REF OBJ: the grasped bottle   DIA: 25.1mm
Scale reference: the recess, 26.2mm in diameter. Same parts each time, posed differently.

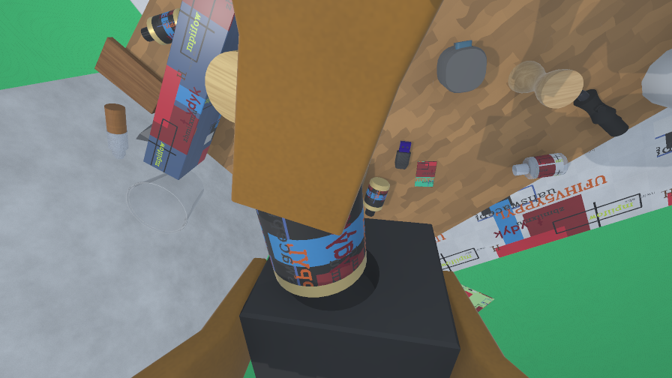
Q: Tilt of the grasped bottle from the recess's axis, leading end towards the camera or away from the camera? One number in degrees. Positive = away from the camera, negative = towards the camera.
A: -2
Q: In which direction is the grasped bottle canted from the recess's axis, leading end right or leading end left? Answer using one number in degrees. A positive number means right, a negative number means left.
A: 6

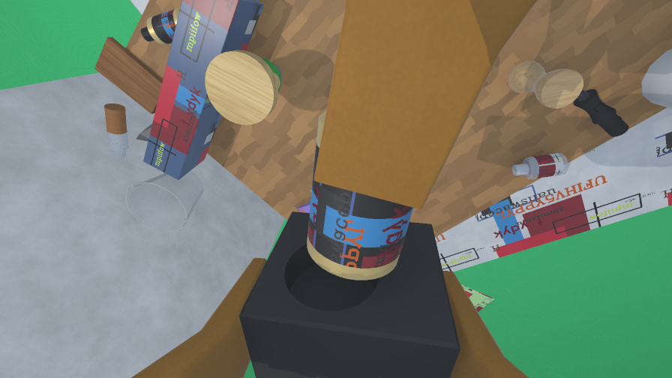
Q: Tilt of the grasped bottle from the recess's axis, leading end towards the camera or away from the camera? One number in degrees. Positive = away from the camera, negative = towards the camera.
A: -4
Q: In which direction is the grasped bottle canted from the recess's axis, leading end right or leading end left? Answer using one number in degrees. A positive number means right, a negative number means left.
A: -7

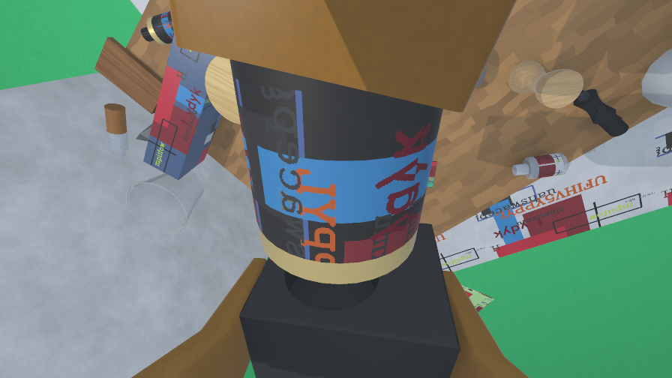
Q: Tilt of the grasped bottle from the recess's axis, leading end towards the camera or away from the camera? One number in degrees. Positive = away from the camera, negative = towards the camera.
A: 0
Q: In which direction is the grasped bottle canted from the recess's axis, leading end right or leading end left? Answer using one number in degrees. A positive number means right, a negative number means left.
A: -1

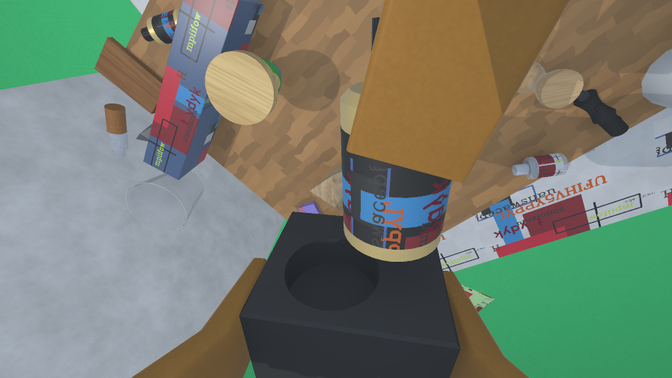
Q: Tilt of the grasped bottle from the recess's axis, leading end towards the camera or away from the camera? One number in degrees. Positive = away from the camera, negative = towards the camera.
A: 0
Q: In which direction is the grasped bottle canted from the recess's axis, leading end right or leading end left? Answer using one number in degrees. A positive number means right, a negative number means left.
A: 2

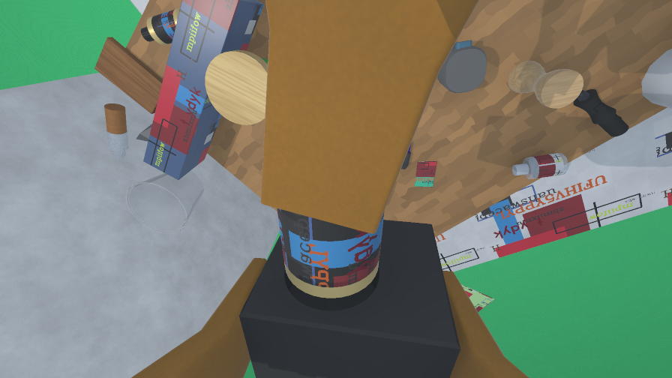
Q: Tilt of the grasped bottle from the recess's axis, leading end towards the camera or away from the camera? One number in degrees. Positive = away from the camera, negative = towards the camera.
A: 0
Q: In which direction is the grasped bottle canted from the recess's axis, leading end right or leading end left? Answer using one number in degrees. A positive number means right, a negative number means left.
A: 0
